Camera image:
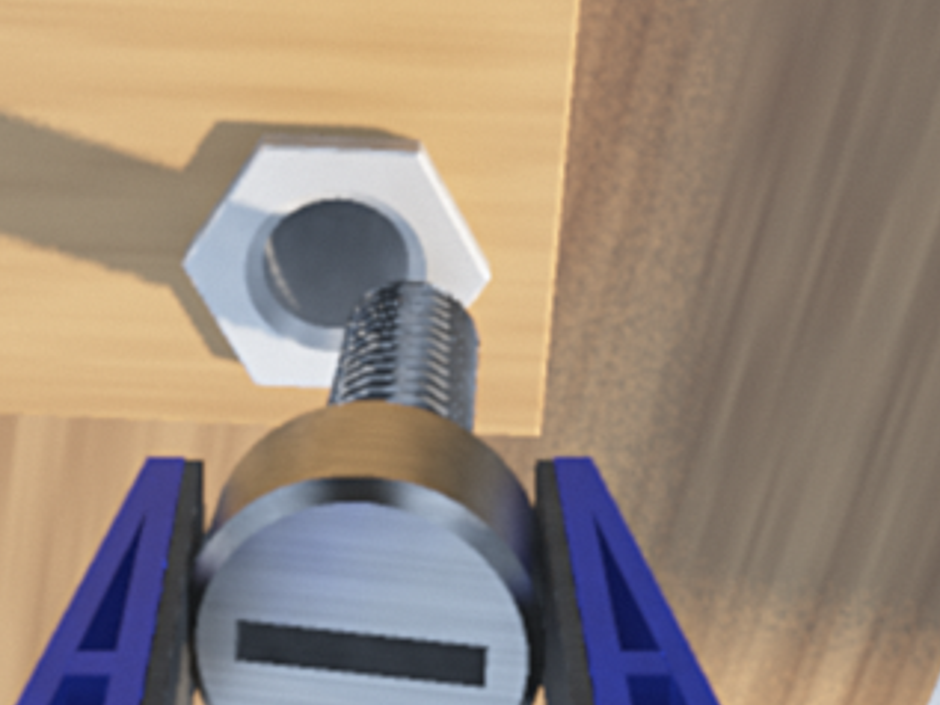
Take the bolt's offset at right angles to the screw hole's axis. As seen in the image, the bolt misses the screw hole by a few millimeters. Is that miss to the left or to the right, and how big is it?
To the right, 9 mm

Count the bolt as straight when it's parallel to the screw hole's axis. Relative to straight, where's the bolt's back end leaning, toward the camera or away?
It's leaning toward the camera.

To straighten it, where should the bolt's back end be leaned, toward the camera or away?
It should be leaned away from the camera.

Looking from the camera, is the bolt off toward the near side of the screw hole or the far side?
Far side

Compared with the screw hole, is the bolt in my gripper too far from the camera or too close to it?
It's too far from the camera.

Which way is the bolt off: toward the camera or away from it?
Away from the camera, 6 mm.

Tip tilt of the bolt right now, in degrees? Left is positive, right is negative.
-5°

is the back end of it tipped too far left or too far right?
left
